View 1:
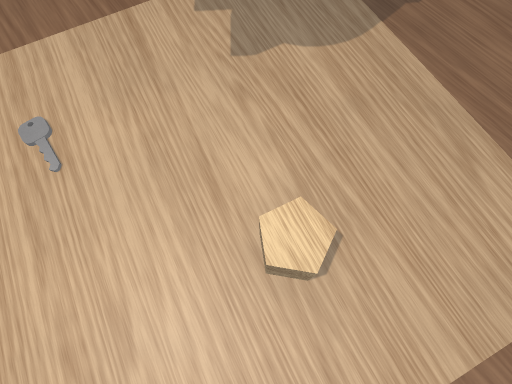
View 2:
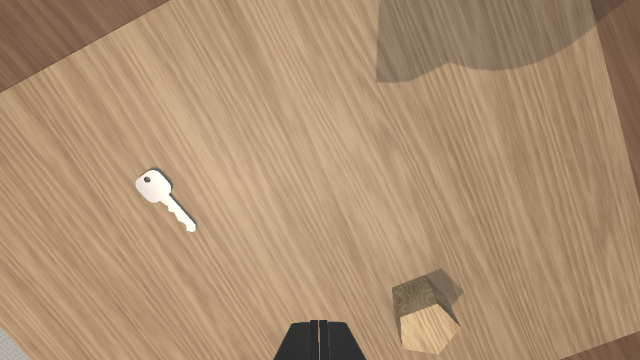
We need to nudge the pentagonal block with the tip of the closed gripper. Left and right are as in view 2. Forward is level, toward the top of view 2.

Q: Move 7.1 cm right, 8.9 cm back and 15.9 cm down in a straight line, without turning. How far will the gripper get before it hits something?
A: About 17.2 cm
